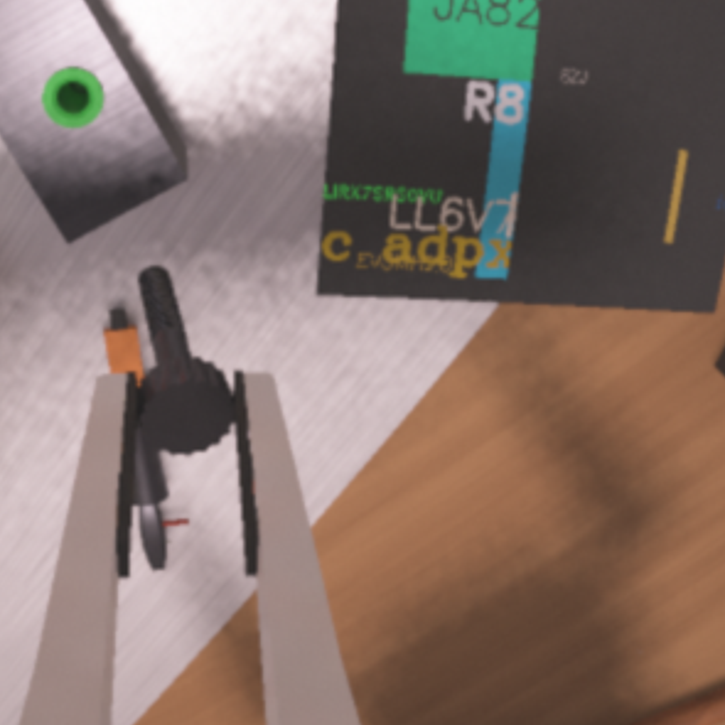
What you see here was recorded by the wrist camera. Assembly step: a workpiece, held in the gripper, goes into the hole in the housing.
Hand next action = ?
Tilt the workpiece's tail end 9 deg left and 12 deg up in the image, pivoting on its tip. Shift the workpiece 16.0 mm left and 26.3 mm up in the image. Then guide it straight in.
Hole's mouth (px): (72, 98)
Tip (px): (154, 278)
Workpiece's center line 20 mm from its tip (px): (170, 346)
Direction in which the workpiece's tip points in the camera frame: [-0.14, -0.61, 0.78]
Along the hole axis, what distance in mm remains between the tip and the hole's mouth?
Unclear when looking along the axis: roughly 11 to 34 mm. A look from the side would help.
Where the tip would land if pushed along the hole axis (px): (157, 228)
